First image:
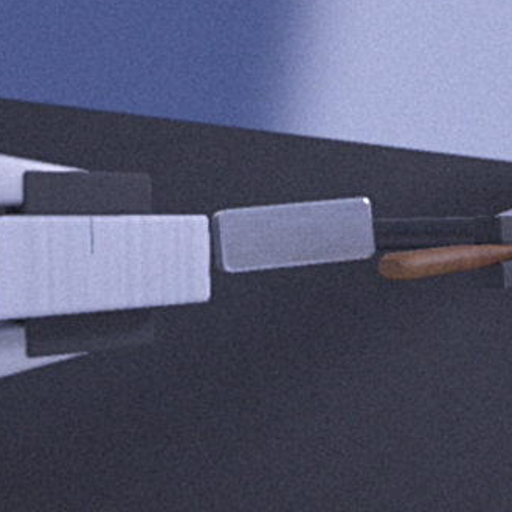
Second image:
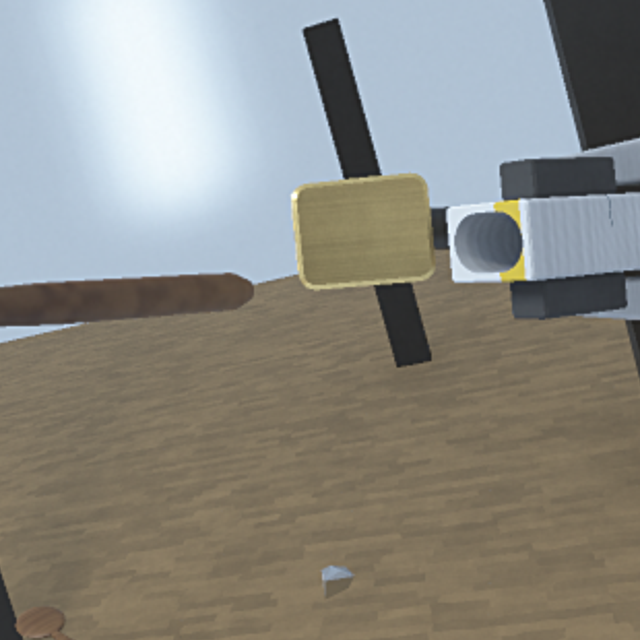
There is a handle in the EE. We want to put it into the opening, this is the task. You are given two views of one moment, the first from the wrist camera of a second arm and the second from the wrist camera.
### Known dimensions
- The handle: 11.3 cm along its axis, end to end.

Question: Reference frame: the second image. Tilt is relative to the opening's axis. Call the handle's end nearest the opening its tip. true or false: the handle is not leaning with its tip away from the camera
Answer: false
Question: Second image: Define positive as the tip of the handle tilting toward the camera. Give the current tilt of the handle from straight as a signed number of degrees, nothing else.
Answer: -9.1
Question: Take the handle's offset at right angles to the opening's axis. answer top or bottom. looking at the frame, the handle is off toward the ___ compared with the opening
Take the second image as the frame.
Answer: bottom
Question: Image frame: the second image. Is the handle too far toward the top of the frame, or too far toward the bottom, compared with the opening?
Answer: Too far toward the bottom
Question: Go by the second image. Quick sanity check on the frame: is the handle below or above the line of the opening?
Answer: Below
